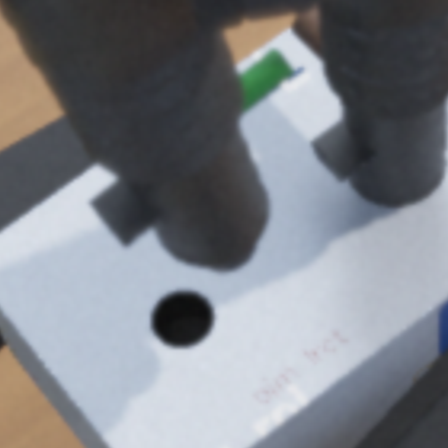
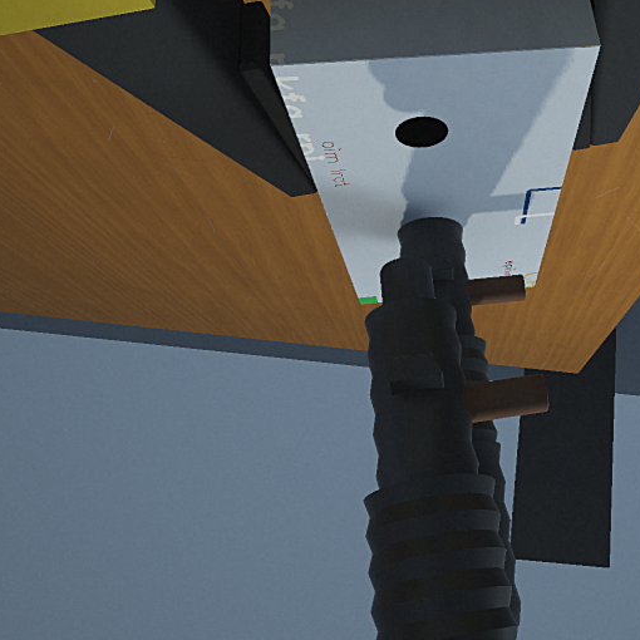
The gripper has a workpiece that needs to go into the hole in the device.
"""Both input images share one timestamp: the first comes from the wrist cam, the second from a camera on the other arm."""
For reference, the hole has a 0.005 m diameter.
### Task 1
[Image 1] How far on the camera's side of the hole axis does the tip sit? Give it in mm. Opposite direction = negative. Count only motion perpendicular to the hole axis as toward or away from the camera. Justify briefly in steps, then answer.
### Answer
Image 1: tip at (225, 243), hole at (182, 319)
Image 2: tip at (405, 269), hole at (421, 132)
Let g be the gap along the axis, d the offset away from image 1's camera, and s the offset to the right in image 1
s ≈ 4.3 mm
In image 1 it looks 4.1 mm out along the axis: 0.43 g + 0.9 d - 0.04 s = 4.1
In image 2 it looks 12.0 mm out along the axis: 0.82 g + 0.24 d + 0.52 s = 12.0
Solving: g = 12.2 mm, d = -1.1 mm
=> 1.1
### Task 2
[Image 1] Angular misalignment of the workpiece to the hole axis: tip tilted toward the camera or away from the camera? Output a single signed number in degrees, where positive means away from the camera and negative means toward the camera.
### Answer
1
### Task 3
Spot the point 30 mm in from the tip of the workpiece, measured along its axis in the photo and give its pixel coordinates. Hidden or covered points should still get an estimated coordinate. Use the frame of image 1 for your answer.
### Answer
(114, 13)
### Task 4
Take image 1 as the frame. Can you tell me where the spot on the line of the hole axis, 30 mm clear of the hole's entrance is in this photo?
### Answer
(123, 112)
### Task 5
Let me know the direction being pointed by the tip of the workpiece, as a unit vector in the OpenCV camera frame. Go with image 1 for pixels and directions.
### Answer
[0.22, 0.39, 0.89]
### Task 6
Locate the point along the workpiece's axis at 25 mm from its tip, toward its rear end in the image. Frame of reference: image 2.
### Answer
(438, 565)
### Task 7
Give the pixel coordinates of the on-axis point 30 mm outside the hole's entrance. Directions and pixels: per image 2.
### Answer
(455, 461)
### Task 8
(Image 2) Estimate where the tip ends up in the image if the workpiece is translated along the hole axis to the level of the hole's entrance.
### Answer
(396, 155)
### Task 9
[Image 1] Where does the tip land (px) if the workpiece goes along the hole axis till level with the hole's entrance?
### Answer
(241, 316)
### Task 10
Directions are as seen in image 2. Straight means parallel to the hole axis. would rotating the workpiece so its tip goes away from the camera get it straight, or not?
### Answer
no
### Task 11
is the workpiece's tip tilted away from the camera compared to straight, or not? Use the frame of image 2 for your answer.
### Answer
yes
